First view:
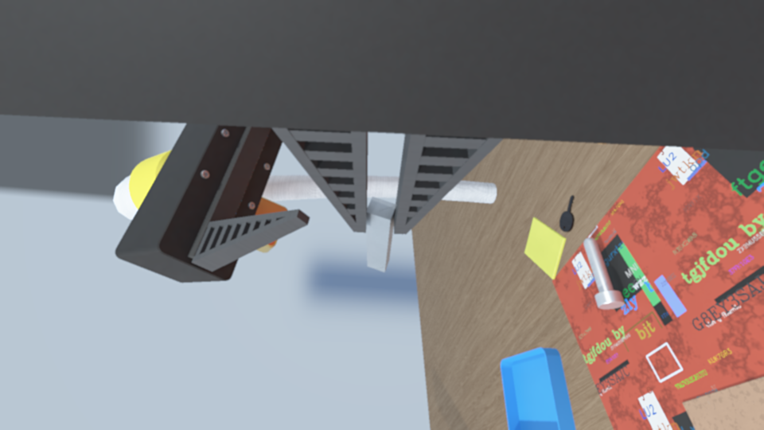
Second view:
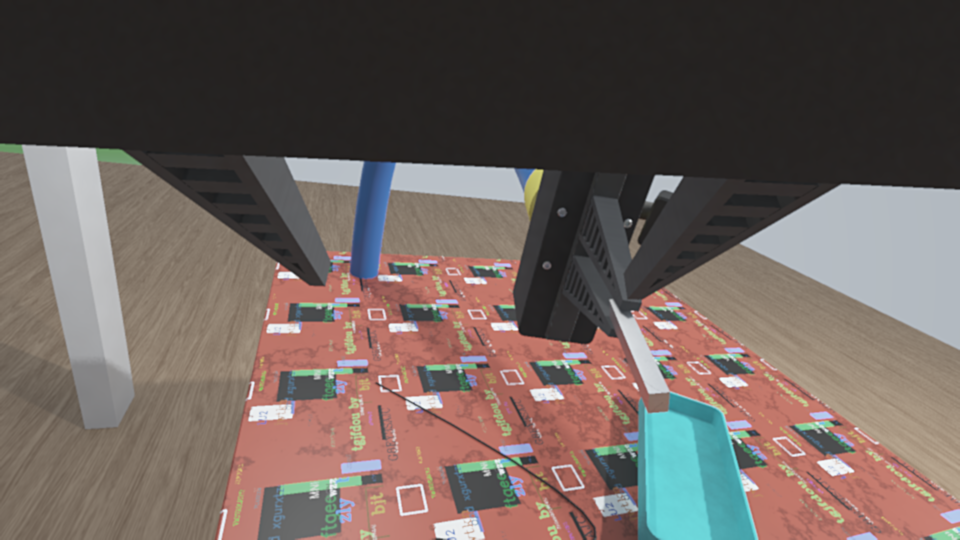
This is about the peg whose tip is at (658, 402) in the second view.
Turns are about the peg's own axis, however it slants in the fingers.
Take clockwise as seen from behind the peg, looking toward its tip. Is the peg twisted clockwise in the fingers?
Yes

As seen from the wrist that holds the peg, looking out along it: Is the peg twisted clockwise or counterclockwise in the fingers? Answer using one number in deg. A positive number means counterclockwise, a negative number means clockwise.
-18

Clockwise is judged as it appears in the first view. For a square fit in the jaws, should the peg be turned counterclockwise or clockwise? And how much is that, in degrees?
Counterclockwise, 18°
